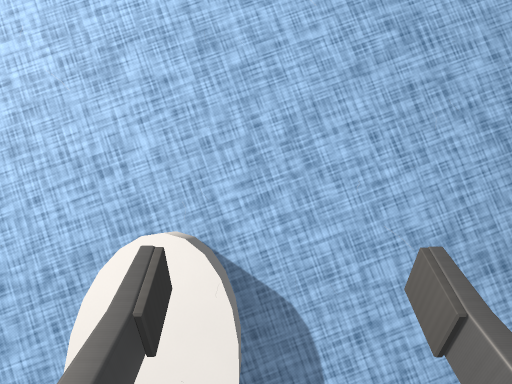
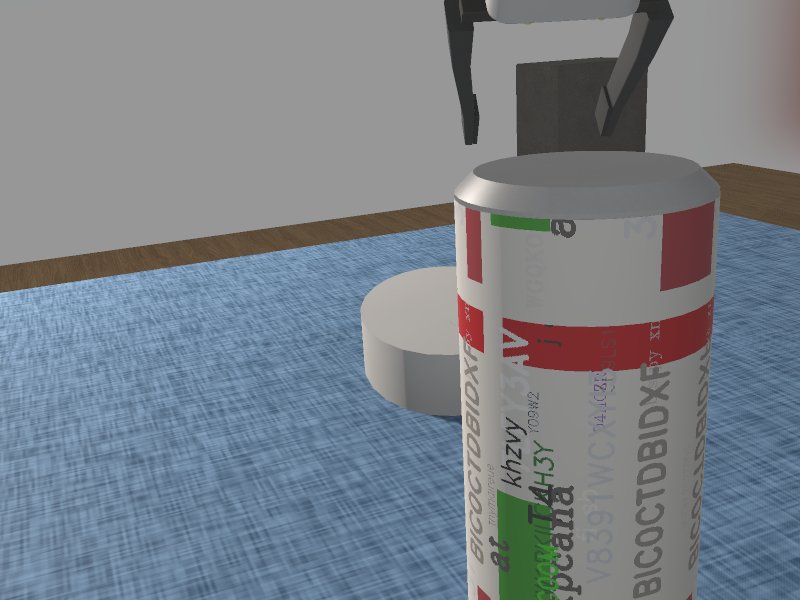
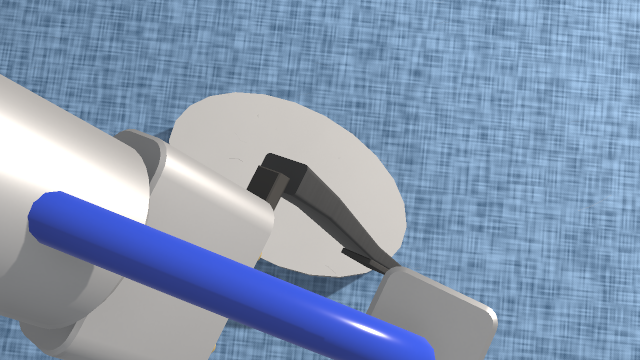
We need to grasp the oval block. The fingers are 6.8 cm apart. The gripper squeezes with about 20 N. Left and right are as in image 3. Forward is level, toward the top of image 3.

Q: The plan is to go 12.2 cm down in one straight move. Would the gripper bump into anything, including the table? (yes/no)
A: yes
